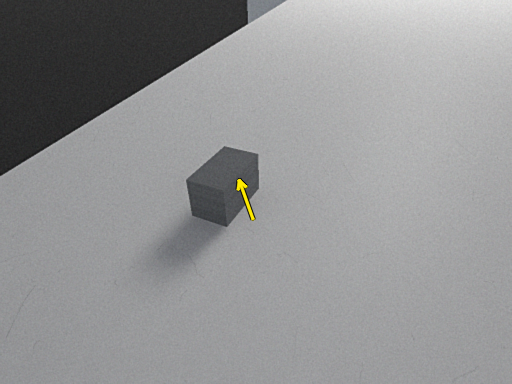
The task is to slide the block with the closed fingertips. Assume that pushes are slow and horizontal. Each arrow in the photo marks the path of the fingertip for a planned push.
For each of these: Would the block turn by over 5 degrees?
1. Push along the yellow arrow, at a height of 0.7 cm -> Yes.
